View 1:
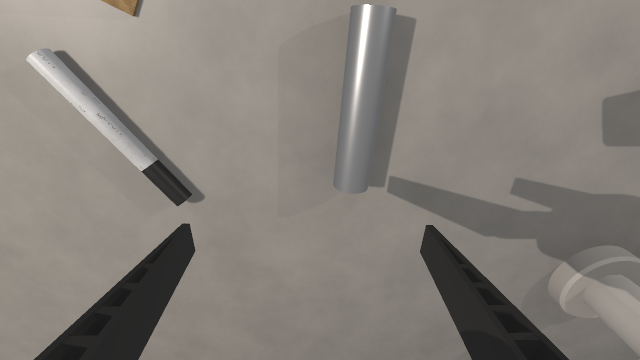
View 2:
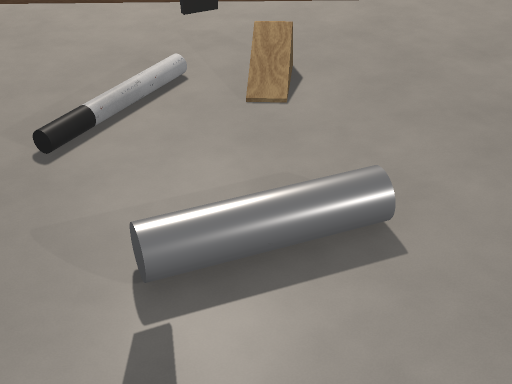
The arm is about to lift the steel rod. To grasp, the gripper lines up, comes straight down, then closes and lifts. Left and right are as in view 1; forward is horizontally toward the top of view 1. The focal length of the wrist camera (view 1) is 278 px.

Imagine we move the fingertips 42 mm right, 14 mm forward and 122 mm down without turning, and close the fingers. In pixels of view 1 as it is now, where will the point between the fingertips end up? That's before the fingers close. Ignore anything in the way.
[362, 127]

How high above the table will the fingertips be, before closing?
9 mm

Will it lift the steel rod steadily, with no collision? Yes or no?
Yes

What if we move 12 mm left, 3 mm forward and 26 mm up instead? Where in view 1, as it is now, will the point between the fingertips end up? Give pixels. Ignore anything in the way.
[272, 279]

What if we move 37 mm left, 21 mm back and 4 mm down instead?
[231, 269]

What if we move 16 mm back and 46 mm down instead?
[310, 212]
